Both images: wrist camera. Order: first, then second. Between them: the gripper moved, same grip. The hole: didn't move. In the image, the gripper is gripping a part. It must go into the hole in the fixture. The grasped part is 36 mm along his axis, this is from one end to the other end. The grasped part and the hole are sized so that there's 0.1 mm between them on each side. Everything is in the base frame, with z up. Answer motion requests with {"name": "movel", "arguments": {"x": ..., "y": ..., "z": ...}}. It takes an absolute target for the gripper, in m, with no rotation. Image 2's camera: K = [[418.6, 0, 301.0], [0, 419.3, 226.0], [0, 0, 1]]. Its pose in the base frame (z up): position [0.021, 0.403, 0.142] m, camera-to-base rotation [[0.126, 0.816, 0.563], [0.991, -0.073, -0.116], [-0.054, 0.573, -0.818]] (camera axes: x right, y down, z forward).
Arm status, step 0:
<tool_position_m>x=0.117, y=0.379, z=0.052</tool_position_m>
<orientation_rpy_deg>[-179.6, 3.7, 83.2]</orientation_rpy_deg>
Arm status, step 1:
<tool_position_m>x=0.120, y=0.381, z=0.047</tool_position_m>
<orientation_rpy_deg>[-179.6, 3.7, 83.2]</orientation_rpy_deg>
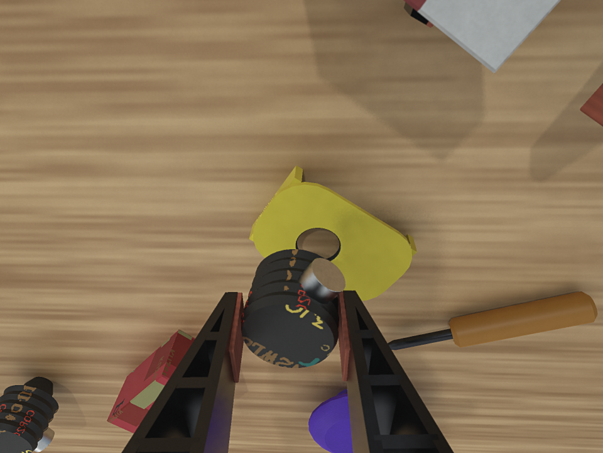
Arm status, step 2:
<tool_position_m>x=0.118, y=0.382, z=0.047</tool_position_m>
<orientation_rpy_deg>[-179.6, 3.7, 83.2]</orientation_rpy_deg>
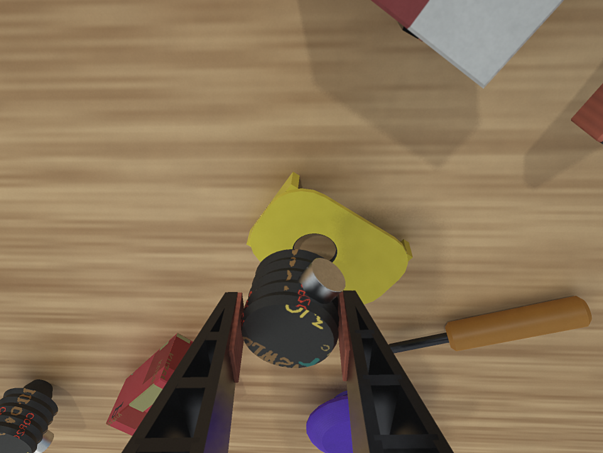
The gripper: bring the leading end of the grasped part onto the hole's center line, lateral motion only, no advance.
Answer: {"name": "movel", "arguments": {"x": 0.122, "y": 0.386, "z": 0.047}}

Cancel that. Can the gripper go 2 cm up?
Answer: {"name": "movel", "arguments": {"x": 0.118, "y": 0.382, "z": 0.067}}

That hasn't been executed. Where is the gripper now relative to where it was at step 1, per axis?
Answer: x=-0.002, y=0.001, z=0.000

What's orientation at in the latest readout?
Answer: [-179.6, 3.7, 83.2]
